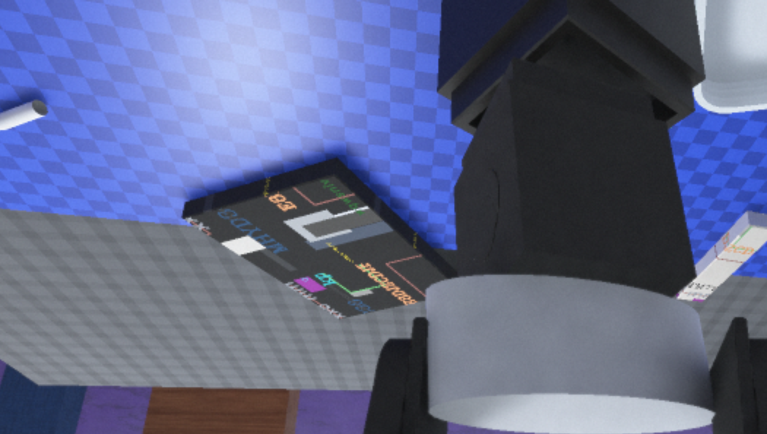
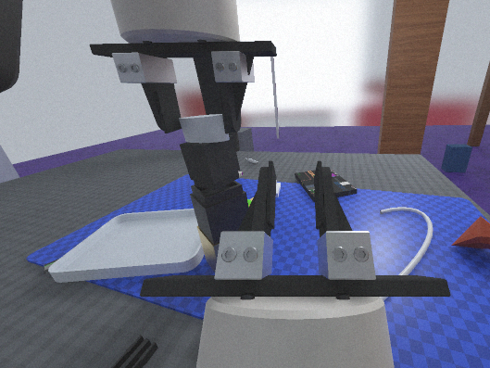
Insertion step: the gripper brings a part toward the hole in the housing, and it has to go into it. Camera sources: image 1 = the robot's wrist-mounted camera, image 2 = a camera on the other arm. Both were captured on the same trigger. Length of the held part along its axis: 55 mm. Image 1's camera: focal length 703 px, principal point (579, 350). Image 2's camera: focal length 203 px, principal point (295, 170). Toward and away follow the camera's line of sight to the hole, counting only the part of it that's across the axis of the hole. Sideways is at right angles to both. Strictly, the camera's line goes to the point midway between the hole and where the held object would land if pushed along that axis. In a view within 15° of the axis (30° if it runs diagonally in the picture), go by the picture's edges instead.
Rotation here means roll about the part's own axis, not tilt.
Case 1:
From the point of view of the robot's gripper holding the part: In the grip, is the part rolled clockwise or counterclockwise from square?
Clockwise

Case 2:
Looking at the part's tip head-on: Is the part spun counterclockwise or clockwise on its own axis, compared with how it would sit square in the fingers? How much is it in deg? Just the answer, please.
Counterclockwise, 26 deg

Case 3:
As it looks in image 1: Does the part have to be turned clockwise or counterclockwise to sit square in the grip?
Counterclockwise

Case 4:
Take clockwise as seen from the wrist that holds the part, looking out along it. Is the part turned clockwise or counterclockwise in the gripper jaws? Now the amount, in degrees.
Clockwise, 26 deg
